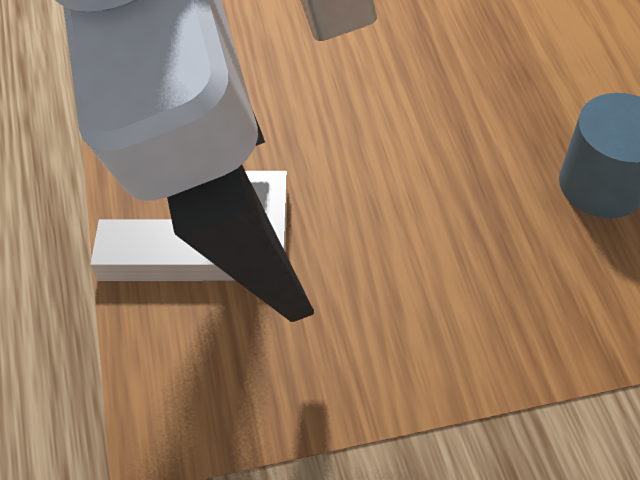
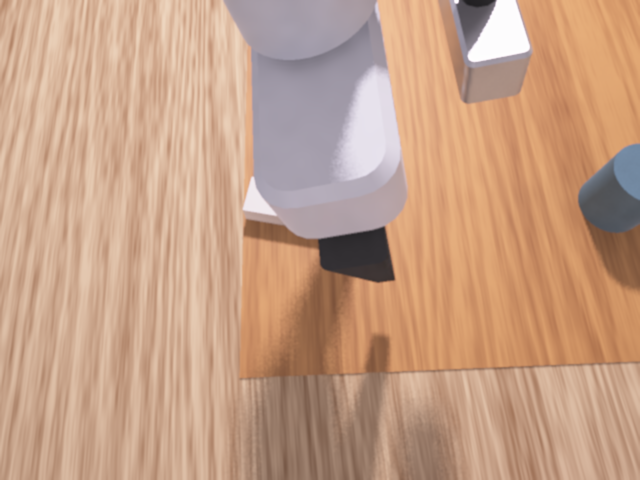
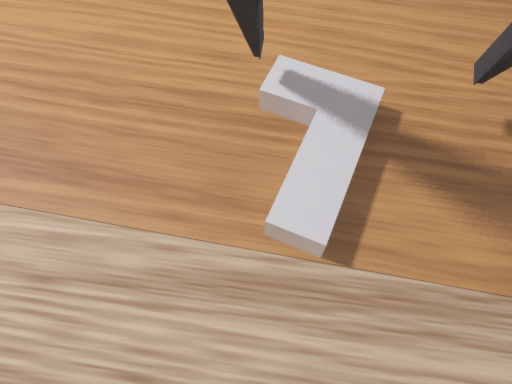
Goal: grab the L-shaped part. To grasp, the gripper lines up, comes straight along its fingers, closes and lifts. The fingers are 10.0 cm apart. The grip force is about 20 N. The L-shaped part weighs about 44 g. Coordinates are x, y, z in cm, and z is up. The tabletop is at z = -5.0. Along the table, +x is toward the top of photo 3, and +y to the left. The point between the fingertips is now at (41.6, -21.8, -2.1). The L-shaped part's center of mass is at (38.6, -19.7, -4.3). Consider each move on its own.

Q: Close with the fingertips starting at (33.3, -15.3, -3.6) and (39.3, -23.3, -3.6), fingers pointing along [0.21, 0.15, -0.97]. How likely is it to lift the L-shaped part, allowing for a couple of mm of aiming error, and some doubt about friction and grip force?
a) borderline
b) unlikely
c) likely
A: a

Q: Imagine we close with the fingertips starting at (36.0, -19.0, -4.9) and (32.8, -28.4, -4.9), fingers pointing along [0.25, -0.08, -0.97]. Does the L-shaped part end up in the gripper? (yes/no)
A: no

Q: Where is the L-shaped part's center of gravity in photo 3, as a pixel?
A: (319, 139)

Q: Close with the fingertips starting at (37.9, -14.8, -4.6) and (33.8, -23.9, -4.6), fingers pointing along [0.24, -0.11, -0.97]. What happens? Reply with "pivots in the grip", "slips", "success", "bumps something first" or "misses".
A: success

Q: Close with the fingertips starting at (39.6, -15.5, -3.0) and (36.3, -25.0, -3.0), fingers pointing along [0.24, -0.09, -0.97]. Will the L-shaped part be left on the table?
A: Yes.

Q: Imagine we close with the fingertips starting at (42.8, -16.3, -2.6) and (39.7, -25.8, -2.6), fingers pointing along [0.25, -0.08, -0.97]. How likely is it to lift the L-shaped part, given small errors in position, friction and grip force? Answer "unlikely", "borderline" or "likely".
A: unlikely

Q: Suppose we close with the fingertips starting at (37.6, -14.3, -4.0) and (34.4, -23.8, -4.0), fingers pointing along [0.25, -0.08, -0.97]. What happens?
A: It's held firmly, and lifts cleanly.

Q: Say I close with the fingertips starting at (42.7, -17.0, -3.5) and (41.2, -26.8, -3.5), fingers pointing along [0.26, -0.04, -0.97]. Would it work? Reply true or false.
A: false

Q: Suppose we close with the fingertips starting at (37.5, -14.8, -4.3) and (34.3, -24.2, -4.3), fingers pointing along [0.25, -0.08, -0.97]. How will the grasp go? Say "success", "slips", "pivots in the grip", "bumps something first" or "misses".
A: success

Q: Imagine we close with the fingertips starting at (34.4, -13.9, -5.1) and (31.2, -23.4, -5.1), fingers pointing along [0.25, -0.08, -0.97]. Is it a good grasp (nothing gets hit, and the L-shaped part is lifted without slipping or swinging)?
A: No
